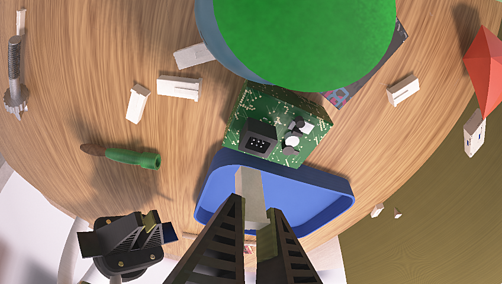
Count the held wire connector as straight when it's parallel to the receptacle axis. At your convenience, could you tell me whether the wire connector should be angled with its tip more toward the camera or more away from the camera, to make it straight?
Away
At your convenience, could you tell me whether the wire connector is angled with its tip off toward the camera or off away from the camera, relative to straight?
Toward
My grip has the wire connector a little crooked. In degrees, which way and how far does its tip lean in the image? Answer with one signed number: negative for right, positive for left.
5.6°
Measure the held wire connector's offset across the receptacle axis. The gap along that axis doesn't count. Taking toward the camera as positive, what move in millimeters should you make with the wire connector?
7.6 mm
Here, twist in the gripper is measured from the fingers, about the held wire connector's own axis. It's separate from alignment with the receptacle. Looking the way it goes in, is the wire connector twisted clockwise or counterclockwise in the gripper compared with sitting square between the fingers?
It's twisted counterclockwise in the gripper.
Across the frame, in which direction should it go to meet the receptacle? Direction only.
right
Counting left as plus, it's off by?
4.6 mm
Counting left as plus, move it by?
-4.6 mm
